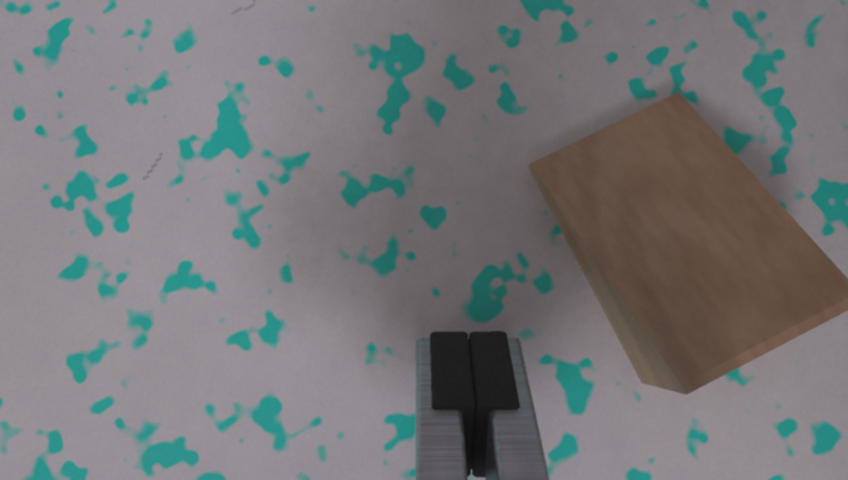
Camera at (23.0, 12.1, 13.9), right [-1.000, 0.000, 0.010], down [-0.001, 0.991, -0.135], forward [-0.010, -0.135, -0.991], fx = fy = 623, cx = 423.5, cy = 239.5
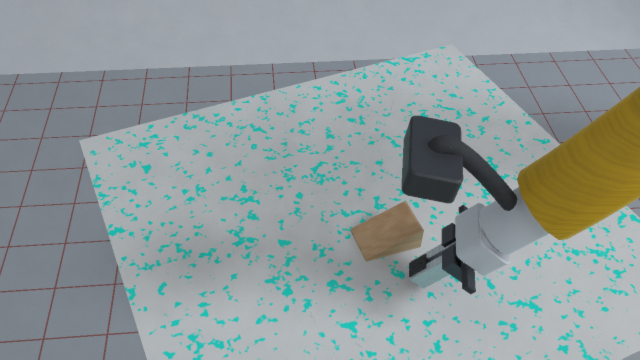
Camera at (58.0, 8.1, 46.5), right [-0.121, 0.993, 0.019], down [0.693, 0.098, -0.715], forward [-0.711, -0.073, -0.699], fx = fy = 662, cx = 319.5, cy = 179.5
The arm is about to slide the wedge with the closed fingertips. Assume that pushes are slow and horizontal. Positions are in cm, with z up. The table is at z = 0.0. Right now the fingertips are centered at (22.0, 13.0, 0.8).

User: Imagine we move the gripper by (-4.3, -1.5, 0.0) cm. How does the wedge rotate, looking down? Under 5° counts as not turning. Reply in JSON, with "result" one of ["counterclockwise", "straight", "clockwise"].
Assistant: {"result": "counterclockwise"}
